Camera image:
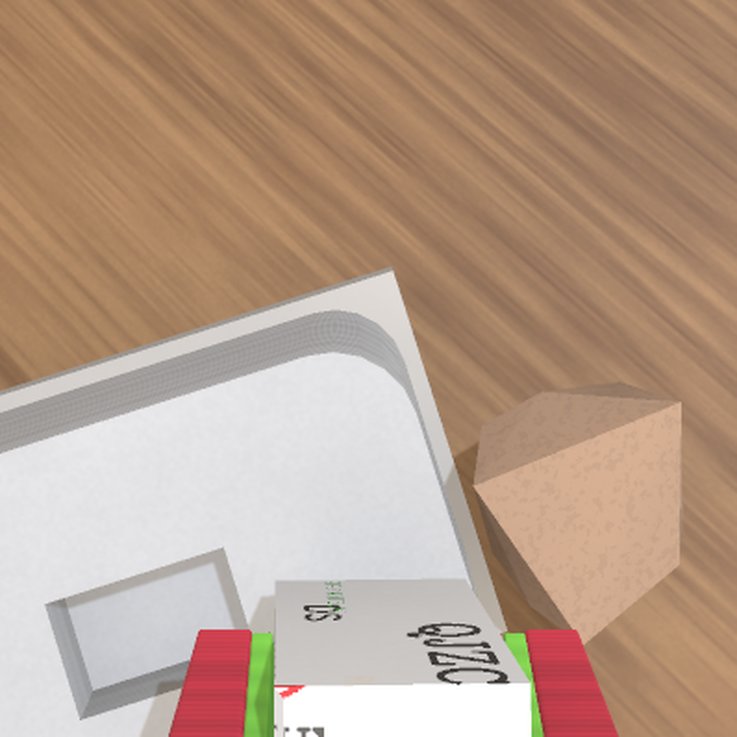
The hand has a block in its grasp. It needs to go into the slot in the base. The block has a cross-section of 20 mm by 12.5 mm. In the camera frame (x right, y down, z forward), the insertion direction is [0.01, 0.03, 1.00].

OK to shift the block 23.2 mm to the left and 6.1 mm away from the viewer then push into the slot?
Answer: No. Tilt the block's rear end 8 deg away from the viewer, pivoting on its tip. Roll it 18 deg anticlockwise, as seen from its rear end. Then make that move, and guide it straight in.
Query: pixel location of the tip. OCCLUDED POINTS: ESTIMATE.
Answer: (370, 640)
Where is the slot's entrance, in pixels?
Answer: (152, 633)
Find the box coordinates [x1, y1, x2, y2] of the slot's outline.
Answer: [44, 547, 259, 720]
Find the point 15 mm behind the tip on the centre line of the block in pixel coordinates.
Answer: (381, 685)
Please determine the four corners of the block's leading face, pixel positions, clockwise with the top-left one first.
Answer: (281, 586), (457, 584), (459, 695), (281, 698)
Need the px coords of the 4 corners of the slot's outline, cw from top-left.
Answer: (44, 604), (223, 547), (259, 663), (80, 720)
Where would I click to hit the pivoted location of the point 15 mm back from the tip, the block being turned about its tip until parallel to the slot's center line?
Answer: (372, 706)
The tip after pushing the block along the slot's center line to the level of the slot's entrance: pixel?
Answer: (369, 615)
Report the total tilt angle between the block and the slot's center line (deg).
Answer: 8
